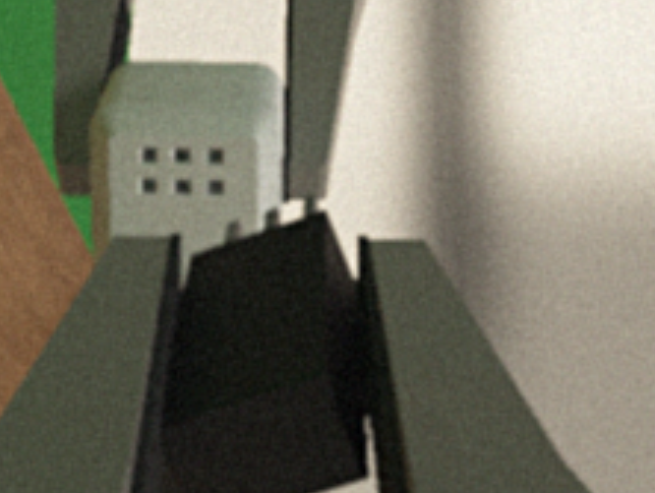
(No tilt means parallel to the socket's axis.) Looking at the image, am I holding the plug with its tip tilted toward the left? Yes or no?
No
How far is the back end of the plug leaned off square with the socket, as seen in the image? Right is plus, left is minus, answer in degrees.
-2°
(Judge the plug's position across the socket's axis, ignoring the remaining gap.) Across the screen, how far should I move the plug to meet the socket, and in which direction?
10 mm to the left
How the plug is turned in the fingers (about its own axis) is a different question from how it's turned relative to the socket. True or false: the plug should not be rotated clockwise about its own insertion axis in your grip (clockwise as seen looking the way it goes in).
False
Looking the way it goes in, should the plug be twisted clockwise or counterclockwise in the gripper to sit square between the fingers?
It should be twisted clockwise in the gripper.
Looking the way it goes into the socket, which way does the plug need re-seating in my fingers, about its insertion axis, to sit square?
Clockwise
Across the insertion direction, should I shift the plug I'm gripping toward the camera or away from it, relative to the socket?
I should shift it away from the camera.
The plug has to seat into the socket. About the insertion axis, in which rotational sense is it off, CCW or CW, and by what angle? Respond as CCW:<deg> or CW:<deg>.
CCW:22
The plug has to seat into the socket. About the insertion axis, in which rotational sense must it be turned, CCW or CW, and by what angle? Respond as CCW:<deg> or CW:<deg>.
CW:22
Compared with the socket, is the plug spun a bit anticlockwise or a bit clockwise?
anticlockwise
